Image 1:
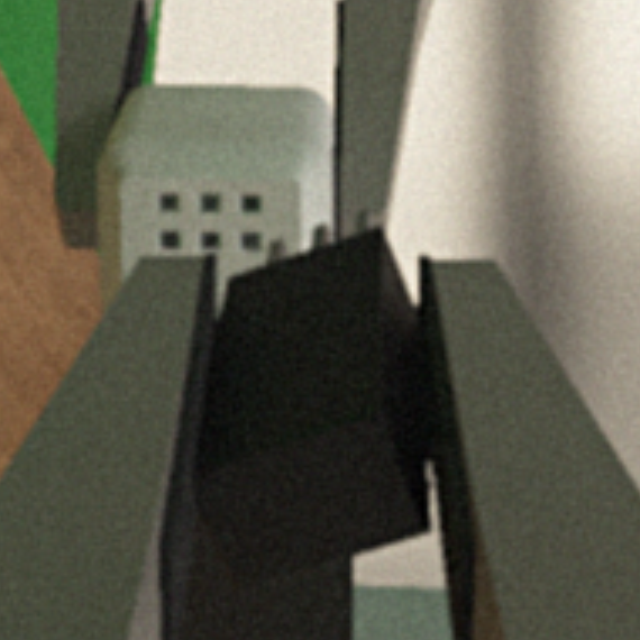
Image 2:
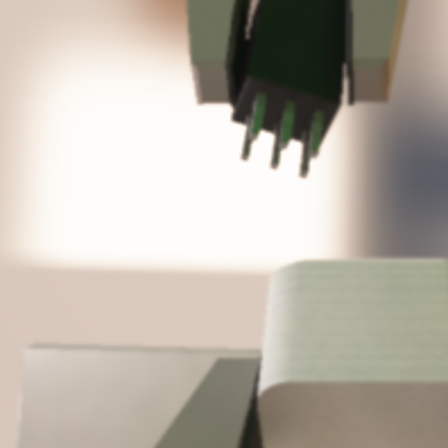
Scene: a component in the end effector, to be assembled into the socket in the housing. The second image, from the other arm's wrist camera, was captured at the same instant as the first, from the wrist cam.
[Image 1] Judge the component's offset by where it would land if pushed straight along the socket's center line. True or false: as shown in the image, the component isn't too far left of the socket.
True

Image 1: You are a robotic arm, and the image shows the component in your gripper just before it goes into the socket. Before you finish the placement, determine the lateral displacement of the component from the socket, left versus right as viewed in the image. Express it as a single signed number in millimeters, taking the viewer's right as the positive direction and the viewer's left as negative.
+10.0 mm

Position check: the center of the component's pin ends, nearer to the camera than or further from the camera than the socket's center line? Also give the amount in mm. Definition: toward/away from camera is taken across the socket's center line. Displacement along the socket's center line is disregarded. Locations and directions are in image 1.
Nearer, 6.2 mm

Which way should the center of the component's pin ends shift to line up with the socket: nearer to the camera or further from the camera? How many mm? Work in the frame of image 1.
Further, 6.2 mm

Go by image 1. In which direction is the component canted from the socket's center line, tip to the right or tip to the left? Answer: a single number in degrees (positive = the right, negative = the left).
+1.7

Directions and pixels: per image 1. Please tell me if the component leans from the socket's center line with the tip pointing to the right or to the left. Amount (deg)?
Right, 1.7°

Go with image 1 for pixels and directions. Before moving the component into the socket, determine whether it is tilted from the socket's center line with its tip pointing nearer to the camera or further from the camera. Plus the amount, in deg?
Further, 0.9°

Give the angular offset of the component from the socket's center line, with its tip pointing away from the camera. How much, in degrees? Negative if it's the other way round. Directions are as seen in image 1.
+0.9

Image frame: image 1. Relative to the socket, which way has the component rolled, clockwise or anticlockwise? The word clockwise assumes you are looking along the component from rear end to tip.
Anticlockwise

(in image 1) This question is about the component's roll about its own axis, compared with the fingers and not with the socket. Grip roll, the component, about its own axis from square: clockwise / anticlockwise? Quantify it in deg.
Anticlockwise, 21.7°
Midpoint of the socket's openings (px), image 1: [208, 223]
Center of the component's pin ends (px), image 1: [330, 251]
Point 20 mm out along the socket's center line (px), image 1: [180, 349]
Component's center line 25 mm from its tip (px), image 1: [311, 449]
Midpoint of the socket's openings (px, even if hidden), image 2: [374, 284]
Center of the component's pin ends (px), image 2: [279, 156]
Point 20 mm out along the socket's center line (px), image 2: [373, 154]
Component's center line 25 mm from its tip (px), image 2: [297, 26]
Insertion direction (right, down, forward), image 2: [0.00, 0.63, -0.78]
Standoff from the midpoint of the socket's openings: 14.3 mm
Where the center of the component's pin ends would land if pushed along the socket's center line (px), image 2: [268, 253]
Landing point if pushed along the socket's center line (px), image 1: [333, 171]
